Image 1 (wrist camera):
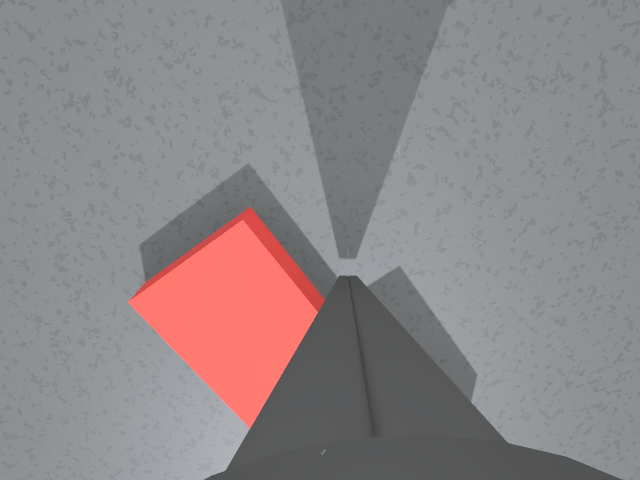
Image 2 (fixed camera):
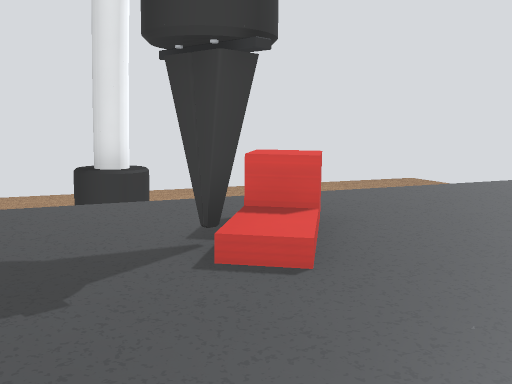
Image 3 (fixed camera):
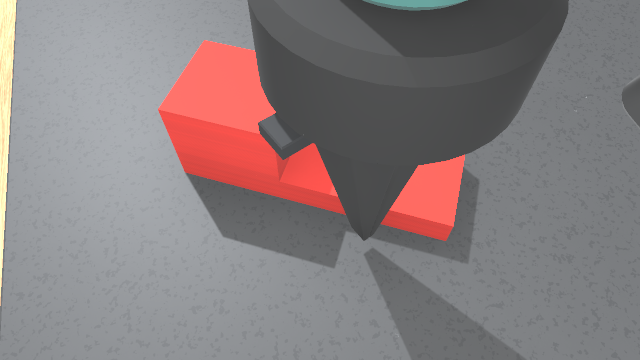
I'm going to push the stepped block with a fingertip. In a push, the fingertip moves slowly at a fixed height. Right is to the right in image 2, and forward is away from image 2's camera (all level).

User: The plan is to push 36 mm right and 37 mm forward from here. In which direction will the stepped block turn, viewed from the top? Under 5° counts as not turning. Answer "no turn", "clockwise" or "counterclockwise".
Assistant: counterclockwise
